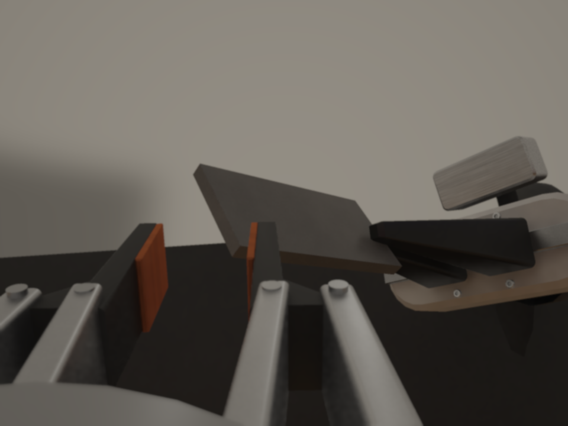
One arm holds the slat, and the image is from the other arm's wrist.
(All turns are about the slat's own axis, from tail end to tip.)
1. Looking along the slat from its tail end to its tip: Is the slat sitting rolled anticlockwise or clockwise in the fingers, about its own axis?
Clockwise
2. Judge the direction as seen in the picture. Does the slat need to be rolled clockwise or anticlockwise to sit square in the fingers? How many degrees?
30° clockwise
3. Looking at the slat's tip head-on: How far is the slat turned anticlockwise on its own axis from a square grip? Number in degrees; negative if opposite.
30
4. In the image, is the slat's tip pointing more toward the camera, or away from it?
Toward
